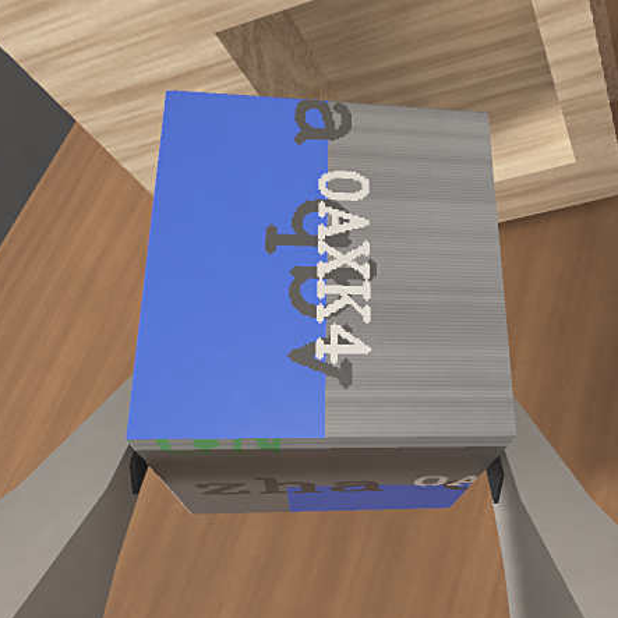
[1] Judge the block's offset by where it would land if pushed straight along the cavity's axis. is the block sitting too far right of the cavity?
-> no

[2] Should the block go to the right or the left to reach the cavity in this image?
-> The right

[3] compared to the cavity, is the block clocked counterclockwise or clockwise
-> clockwise

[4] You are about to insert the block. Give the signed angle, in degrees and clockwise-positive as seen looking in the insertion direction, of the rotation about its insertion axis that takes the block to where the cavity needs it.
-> -28°

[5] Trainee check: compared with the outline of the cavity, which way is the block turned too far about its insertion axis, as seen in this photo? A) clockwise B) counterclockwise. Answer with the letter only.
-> A

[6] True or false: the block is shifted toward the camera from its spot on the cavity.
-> False

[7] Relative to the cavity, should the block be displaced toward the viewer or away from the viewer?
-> Toward the viewer

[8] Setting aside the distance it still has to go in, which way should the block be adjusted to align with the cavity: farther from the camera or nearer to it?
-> Nearer

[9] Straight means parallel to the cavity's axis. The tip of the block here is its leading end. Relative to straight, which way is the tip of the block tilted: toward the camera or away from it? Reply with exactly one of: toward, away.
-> toward

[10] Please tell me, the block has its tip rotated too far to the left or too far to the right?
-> Too far to the left.
